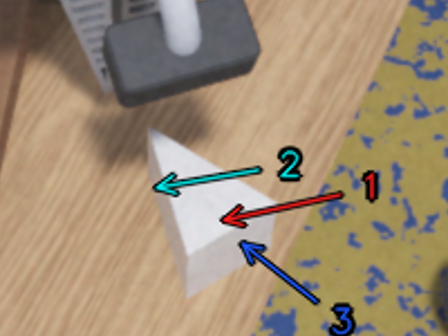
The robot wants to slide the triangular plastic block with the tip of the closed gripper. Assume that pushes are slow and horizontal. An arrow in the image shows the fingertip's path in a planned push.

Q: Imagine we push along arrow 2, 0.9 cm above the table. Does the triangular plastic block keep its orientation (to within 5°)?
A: No.
